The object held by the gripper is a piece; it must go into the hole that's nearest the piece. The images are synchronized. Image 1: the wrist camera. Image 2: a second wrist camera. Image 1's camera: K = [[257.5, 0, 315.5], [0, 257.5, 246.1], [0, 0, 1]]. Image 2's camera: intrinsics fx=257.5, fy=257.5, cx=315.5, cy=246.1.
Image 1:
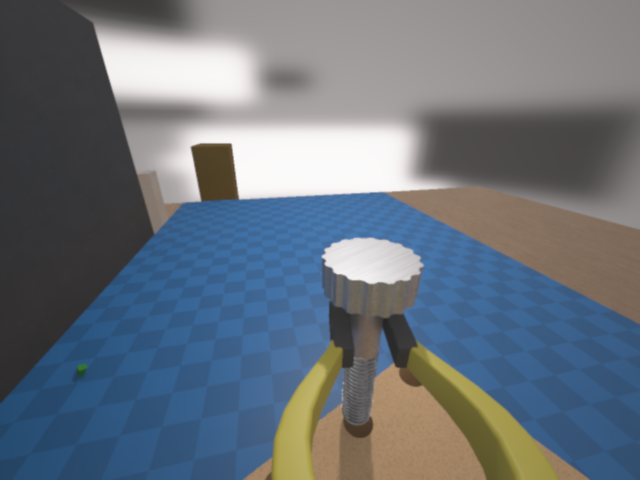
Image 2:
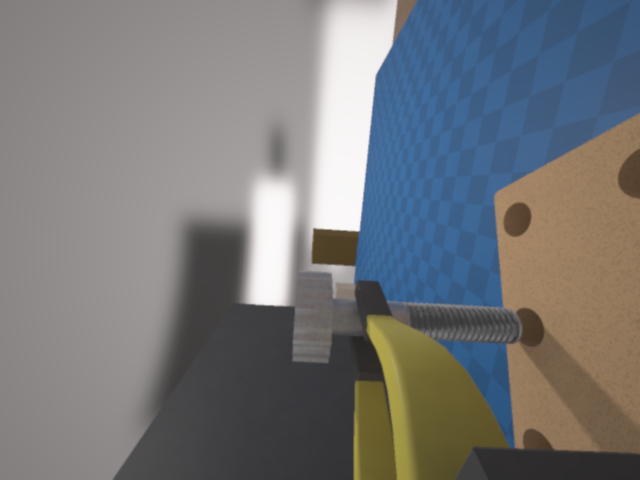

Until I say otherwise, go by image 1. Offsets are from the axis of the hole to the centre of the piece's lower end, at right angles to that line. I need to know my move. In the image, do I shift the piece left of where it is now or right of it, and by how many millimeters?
Right of it, 2 mm
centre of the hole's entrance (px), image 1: [358, 421]
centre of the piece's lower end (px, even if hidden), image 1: [355, 411]
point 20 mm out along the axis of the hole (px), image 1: [360, 403]
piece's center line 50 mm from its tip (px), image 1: [360, 358]
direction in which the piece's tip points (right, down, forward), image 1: [0.00, 0.91, 0.42]
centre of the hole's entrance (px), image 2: [527, 326]
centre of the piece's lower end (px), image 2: [509, 325]
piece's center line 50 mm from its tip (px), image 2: [421, 320]
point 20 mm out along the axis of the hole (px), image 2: [491, 324]
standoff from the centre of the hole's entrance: 8 mm
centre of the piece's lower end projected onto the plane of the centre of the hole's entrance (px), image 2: [522, 326]
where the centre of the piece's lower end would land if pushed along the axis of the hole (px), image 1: [355, 418]
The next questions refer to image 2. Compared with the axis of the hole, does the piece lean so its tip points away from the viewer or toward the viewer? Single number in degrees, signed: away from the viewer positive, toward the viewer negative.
-0.2
